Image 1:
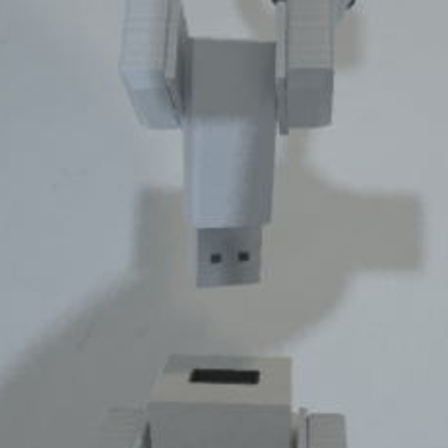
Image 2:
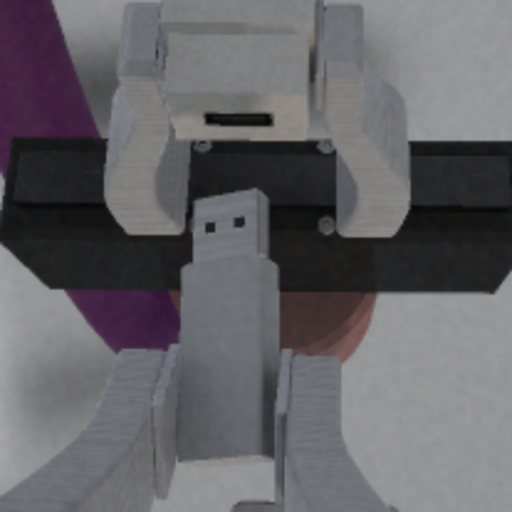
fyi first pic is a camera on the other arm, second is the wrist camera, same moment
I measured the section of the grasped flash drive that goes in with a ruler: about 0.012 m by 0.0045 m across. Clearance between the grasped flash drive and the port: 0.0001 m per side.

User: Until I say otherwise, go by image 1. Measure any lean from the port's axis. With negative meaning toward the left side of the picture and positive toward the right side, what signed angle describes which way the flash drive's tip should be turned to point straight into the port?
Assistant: +2°
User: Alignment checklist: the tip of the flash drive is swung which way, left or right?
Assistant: left
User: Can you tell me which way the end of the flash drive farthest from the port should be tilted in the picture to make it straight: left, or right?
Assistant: Left
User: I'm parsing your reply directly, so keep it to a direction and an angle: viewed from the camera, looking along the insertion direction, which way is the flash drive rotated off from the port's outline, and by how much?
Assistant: counterclockwise 22°
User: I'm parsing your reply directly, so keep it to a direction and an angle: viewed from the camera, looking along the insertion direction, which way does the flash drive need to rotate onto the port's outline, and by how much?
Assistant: clockwise 22°
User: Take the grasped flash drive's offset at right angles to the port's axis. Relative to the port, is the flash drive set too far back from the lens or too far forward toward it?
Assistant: Too far back from the lens, 4.1 mm.
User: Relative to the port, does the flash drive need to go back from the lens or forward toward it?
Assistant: Forward toward the lens, 4.1 mm.
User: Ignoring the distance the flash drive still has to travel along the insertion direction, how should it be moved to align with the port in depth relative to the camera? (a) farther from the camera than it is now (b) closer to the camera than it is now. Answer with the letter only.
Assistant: b
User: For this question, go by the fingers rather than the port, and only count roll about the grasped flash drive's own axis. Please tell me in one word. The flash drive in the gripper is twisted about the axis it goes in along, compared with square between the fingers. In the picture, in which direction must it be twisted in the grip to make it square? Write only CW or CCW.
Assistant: CW
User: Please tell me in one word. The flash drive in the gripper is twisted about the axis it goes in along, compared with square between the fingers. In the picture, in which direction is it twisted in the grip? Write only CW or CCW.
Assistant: CCW
